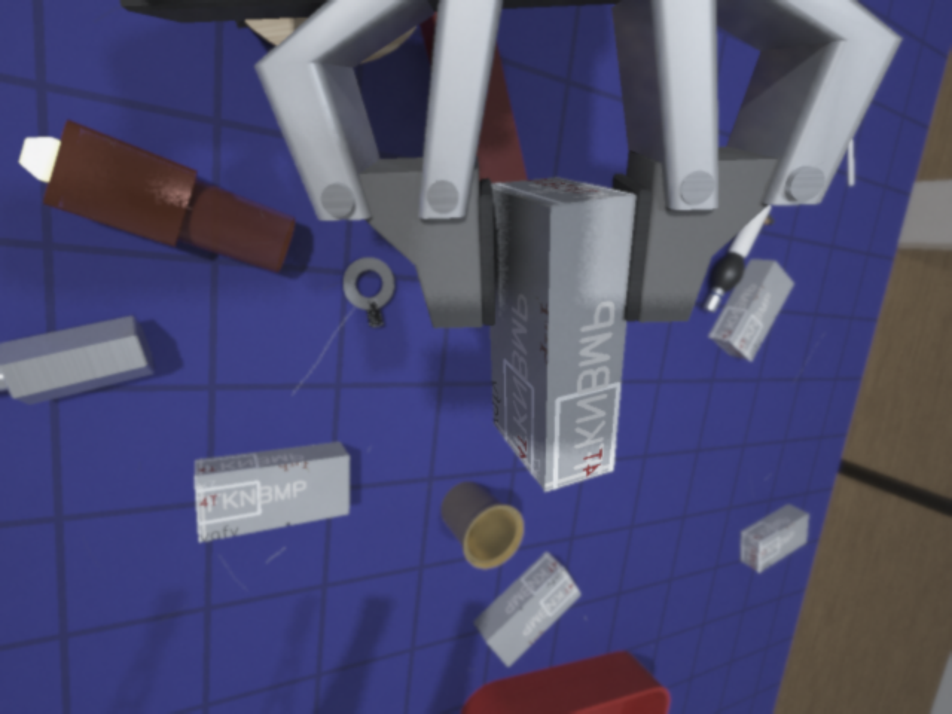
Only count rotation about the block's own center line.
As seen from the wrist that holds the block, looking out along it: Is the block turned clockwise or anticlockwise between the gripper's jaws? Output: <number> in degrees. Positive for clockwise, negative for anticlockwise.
-22

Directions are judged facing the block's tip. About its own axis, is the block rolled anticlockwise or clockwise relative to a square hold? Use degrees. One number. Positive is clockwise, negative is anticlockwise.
+22

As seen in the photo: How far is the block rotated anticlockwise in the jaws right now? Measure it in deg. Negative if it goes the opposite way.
+22
